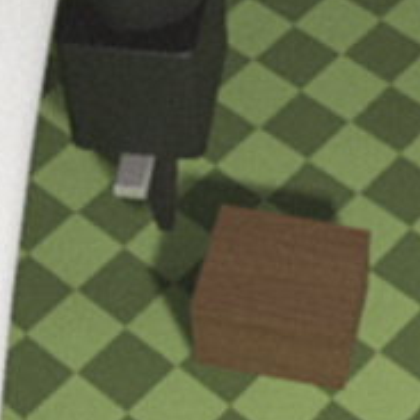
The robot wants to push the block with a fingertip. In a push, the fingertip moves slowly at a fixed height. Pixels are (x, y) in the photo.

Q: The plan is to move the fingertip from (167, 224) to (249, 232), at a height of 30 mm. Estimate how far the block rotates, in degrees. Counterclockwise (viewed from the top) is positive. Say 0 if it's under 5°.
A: -13
